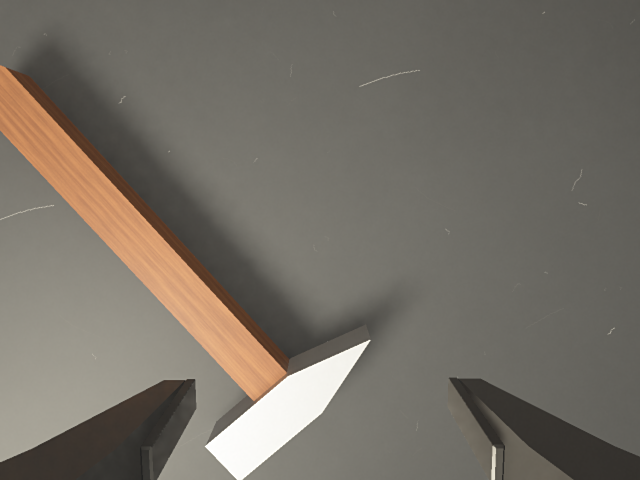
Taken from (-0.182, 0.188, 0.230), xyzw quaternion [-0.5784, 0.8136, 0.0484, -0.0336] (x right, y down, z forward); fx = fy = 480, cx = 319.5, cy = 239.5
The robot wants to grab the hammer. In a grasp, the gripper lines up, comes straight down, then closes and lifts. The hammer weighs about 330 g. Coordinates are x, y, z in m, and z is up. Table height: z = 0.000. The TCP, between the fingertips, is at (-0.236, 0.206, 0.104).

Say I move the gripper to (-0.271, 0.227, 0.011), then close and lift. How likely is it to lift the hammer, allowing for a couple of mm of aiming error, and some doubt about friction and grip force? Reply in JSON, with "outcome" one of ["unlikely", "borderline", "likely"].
{"outcome": "borderline"}

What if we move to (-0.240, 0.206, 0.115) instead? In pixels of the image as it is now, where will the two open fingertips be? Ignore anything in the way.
(190, 425) and (463, 423)

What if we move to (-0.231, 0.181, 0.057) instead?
(288, 304) and (474, 303)

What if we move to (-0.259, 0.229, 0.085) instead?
(170, 454) and (384, 453)
